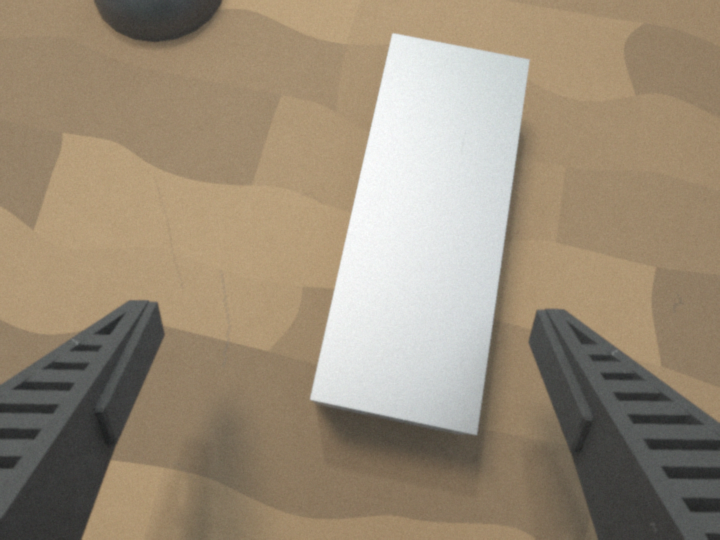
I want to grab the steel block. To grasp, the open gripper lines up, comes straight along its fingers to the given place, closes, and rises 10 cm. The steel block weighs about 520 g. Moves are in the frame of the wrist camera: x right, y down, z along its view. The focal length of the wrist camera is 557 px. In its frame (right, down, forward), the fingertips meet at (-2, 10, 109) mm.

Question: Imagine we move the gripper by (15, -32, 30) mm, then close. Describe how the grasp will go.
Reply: It's held firmly, and lifts cleanly.
